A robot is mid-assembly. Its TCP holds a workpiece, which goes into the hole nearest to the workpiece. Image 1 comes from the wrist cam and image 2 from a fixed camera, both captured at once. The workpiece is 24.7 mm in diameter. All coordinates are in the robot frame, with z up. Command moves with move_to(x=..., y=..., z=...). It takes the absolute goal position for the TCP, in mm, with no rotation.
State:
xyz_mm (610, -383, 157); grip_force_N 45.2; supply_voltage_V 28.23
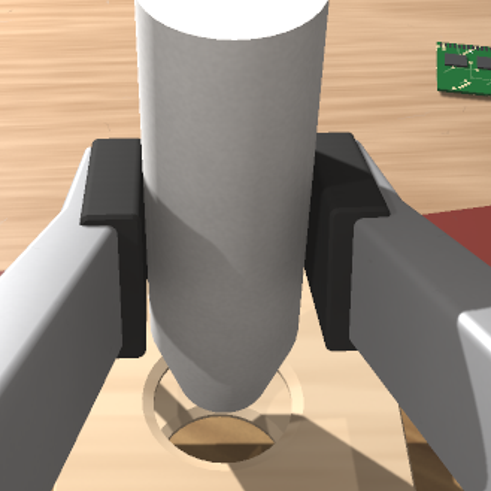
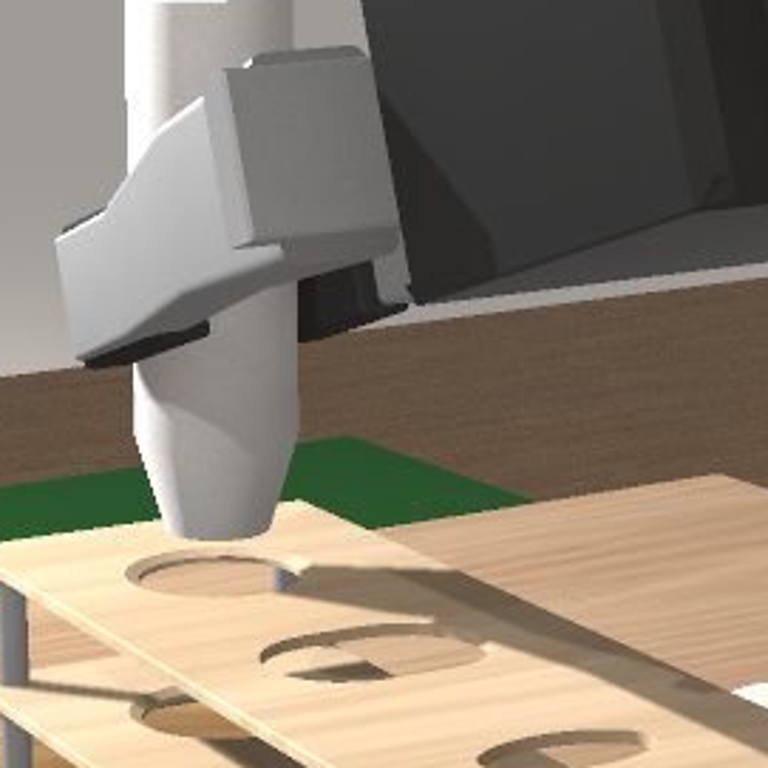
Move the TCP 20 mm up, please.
move_to(x=610, y=-383, z=177)
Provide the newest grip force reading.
45.2 N
